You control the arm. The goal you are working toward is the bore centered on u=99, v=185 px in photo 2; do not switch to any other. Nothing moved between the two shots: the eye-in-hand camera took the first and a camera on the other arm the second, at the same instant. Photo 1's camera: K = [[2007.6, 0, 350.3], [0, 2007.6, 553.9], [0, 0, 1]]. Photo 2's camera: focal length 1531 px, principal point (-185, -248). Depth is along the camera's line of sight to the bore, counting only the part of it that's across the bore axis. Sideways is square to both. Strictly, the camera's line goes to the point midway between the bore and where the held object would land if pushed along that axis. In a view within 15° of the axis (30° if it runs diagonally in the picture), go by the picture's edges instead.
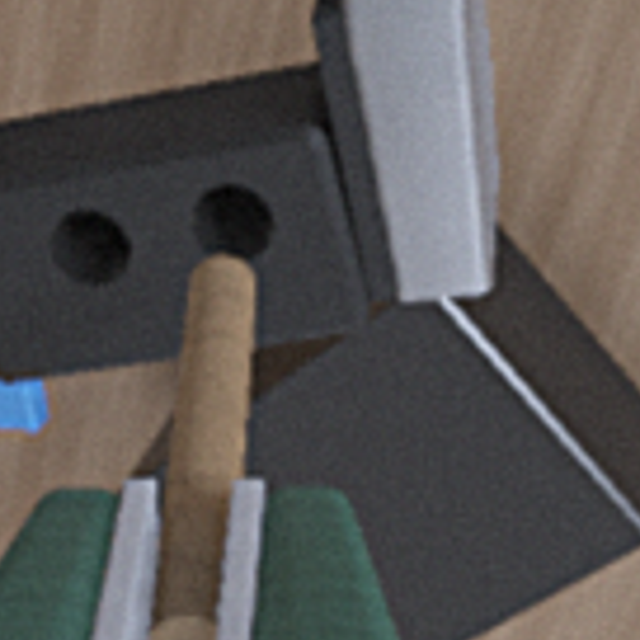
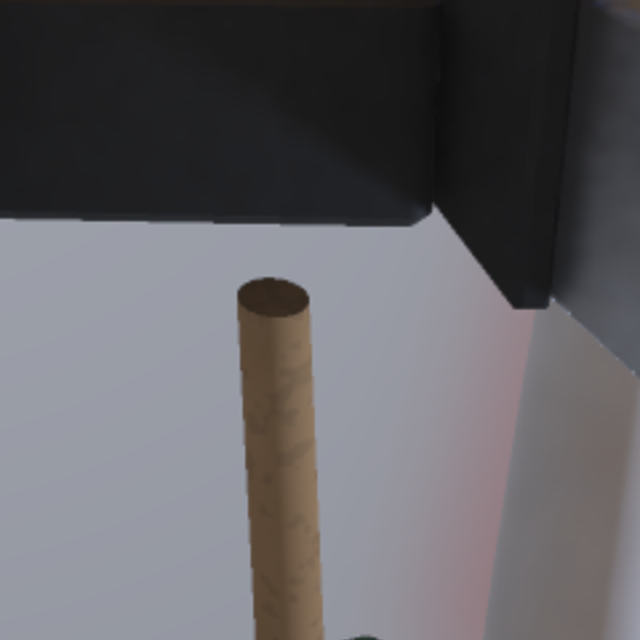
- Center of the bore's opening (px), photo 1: (90, 248)
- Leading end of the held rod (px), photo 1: (222, 285)
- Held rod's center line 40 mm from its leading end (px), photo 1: (192, 599)
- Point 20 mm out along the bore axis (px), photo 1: (34, 357)
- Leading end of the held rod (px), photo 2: (272, 297)
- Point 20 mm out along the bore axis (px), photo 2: (96, 438)
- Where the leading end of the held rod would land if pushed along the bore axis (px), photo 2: (276, 181)
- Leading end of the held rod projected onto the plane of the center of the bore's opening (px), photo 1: (240, 237)

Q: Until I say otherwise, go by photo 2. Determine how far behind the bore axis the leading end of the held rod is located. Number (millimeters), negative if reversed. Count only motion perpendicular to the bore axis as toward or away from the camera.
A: +3.7

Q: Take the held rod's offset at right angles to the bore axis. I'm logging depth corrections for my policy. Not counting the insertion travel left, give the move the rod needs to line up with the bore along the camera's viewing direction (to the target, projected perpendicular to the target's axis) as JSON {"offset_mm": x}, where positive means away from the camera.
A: {"offset_mm": -3.7}

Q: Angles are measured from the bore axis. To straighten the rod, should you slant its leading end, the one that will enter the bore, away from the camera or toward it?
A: away

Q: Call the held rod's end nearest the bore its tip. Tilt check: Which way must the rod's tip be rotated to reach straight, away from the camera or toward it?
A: The tip must be rotated 7° away from the camera.

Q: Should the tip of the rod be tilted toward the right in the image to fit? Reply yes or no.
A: yes

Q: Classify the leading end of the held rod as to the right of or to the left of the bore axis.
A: Right

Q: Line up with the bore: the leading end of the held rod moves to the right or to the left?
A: Left

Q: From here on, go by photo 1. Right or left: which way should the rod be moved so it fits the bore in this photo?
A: left

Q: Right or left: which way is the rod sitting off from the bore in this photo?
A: right
